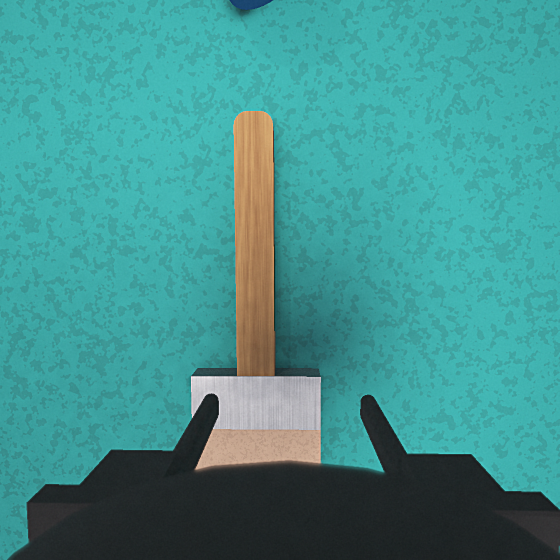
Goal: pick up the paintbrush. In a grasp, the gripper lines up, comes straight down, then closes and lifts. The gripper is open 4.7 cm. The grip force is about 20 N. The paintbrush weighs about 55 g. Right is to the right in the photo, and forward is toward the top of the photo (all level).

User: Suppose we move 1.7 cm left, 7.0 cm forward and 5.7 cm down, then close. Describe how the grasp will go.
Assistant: It's held firmly, and lifts cleanly.

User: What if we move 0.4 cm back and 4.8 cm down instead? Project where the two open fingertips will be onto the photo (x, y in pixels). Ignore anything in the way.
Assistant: (238, 371) and (340, 372)

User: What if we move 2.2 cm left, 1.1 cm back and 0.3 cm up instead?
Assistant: (150, 443) and (292, 444)

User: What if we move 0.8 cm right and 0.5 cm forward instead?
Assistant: (242, 393) and (385, 394)

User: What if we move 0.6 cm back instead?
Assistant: (219, 424) and (359, 426)

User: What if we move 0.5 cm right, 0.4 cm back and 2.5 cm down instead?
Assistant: (242, 390) and (360, 391)

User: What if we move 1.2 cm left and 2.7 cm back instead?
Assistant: (186, 483) and (324, 485)
